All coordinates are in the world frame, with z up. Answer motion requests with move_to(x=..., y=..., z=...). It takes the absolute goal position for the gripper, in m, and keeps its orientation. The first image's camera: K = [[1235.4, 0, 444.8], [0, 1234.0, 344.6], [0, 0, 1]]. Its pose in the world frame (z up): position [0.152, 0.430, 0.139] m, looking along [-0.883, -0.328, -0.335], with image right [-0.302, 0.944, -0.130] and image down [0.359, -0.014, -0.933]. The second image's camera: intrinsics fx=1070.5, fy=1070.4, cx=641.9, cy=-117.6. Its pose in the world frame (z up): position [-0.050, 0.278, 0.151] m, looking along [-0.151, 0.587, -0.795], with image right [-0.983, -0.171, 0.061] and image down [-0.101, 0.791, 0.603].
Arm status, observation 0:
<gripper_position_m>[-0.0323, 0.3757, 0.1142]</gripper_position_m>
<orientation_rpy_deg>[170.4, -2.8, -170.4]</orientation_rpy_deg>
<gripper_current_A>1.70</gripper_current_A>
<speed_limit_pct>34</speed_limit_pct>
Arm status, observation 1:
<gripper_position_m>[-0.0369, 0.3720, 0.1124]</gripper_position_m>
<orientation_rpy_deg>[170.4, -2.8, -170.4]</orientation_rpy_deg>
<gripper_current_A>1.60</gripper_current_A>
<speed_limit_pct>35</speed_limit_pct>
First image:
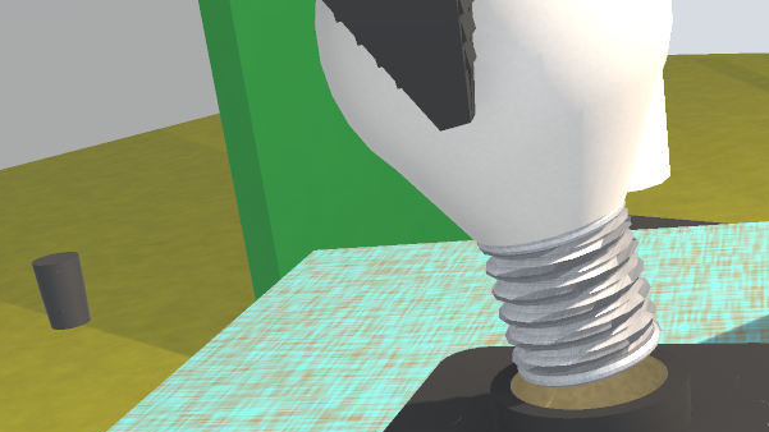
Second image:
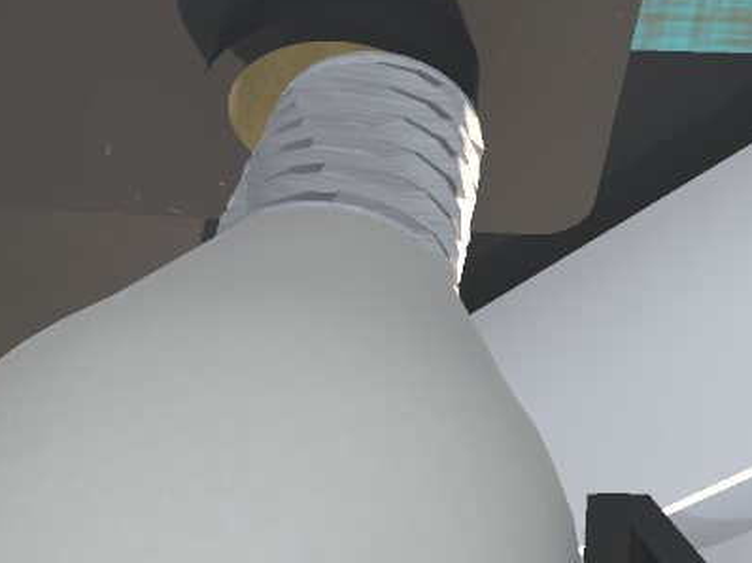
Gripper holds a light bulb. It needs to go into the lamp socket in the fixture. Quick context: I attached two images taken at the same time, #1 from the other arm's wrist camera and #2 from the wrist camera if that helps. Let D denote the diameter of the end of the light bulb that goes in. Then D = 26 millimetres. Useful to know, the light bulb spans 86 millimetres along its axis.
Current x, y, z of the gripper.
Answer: [-0.0369, 0.3720, 0.1124]
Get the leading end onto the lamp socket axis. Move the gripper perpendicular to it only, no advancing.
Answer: move_to(x=-0.0318, y=0.3726, z=0.1124)
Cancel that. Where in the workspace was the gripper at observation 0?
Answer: [-0.0323, 0.3757, 0.1142]
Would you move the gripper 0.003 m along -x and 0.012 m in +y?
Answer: move_to(x=-0.0399, y=0.3840, z=0.1124)
